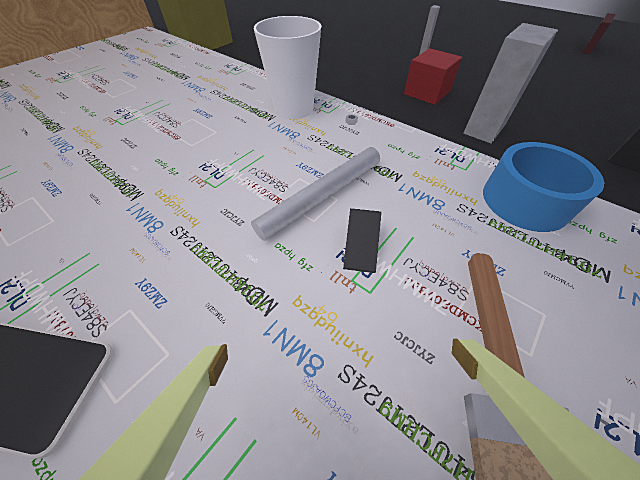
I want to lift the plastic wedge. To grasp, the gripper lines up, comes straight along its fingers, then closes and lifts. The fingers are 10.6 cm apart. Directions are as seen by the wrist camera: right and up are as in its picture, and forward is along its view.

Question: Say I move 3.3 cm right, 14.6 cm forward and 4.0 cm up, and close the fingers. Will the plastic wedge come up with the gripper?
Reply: Yes.
